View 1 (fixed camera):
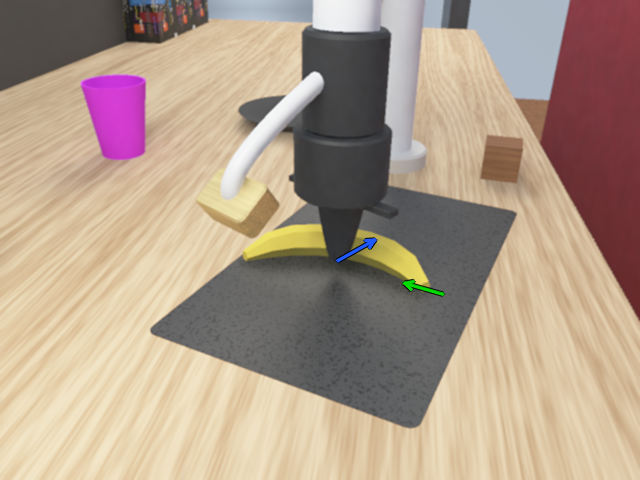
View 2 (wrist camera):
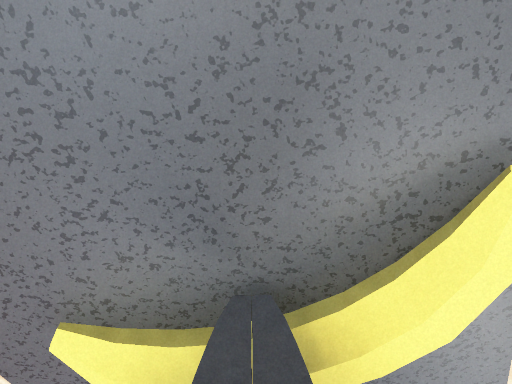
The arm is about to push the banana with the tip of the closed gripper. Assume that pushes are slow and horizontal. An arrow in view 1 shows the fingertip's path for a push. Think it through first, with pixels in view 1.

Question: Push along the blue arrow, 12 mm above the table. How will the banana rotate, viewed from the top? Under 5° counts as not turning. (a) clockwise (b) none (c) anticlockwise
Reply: Center of mass: (340, 247)
Path: (337, 260) to (374, 240)
Looking along the push, its line passes 14 mm right of the center of mass.
Pushing on the right turns it counterclockwise.
Answer: c
